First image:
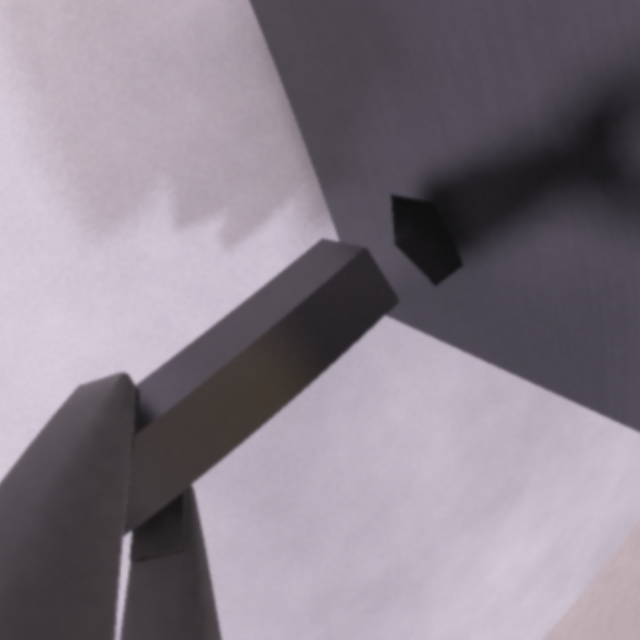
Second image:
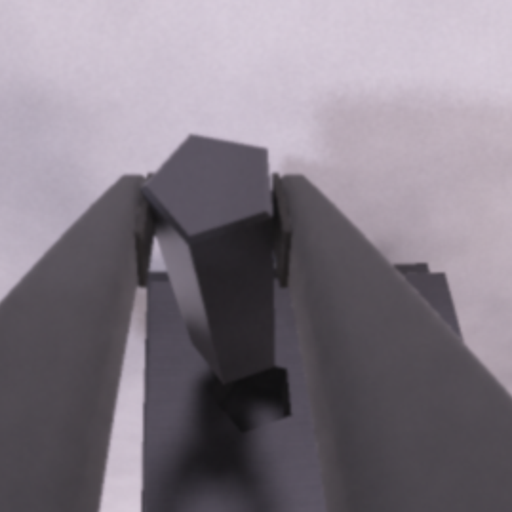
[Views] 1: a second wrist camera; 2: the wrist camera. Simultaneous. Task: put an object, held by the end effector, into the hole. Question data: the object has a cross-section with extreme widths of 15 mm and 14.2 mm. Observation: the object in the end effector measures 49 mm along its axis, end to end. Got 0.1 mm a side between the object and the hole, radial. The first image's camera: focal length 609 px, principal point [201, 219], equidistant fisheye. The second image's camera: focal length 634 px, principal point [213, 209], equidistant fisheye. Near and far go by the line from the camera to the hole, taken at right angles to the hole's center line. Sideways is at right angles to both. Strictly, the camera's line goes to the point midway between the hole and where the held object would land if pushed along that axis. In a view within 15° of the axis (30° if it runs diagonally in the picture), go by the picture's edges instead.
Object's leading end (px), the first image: [360, 275]
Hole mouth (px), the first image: [422, 239]
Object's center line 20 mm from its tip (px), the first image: [259, 362]
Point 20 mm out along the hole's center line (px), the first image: [310, 311]
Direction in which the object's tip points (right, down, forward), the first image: [0.77, -0.55, 0.33]
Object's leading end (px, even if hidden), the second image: [237, 343]
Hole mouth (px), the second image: [253, 393]
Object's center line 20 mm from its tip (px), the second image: [229, 295]
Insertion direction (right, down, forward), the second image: [0.00, 0.64, 0.77]
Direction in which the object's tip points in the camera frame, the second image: [0.09, 0.54, 0.83]
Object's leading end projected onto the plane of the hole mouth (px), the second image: [236, 364]
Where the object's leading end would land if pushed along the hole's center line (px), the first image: [401, 249]
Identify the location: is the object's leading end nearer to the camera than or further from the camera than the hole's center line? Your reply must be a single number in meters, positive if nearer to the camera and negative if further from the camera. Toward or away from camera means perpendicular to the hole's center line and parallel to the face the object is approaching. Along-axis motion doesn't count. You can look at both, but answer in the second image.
-0.006
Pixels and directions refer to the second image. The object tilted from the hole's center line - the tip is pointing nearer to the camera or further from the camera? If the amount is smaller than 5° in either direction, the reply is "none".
Further
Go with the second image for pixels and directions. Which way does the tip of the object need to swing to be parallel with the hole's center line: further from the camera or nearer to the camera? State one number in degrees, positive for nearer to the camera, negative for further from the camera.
7
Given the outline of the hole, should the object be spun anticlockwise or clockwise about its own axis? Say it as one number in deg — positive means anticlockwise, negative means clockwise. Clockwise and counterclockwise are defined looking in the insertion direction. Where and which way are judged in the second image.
2
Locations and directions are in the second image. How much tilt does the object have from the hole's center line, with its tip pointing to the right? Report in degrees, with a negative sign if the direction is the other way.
4
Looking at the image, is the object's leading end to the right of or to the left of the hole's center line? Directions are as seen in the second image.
Left
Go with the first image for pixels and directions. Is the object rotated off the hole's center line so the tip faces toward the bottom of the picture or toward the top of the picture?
Up
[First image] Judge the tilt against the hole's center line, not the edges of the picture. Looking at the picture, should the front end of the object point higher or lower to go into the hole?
lower
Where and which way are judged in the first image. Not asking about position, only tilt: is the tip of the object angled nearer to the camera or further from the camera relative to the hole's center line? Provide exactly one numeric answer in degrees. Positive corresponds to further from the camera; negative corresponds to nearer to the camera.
3
